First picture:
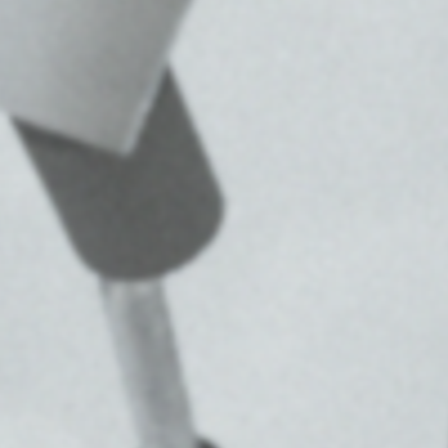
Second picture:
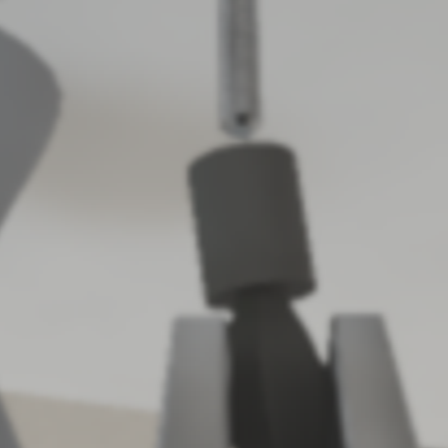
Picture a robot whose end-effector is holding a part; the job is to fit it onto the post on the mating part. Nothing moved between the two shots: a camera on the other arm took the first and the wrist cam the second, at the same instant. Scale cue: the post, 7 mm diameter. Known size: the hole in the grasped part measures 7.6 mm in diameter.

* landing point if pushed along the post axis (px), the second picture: (240, 121)
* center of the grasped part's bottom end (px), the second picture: (241, 162)
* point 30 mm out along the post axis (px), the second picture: (244, 311)
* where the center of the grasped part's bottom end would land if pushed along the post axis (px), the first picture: (160, 270)
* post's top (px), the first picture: (127, 271)
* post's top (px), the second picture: (240, 132)
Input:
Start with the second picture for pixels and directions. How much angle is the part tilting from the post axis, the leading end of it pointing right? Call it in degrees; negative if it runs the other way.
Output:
-6.8
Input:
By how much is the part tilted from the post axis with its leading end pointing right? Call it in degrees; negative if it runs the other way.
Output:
-6.8
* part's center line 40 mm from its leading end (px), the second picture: (279, 420)
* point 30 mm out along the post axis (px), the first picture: (77, 57)
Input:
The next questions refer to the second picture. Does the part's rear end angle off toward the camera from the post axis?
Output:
no
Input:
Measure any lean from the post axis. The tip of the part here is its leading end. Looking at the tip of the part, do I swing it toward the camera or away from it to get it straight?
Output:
Away
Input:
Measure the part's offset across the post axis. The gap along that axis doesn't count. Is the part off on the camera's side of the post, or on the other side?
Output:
the camera's side
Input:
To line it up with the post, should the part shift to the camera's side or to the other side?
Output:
the other side
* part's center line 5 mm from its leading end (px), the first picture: (135, 191)
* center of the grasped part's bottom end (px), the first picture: (149, 222)
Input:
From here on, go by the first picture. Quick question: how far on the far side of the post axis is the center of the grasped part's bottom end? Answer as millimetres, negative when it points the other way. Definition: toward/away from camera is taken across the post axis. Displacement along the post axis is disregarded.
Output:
-1.0
